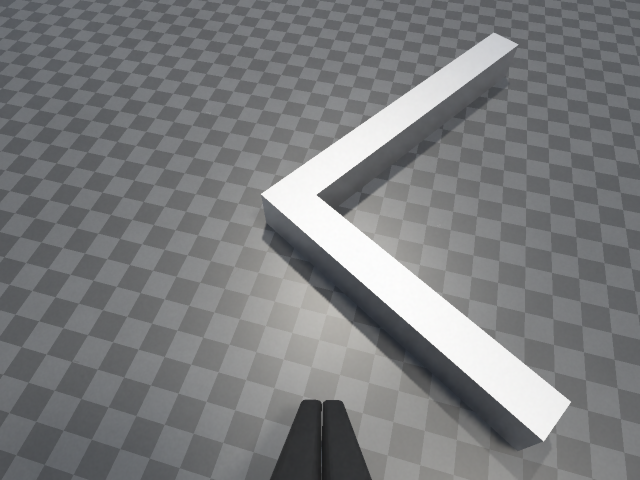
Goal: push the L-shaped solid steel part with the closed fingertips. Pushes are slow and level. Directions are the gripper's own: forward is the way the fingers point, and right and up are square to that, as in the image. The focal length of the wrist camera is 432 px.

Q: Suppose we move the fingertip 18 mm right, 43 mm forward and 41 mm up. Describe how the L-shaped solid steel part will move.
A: It slides along with almost no turn.
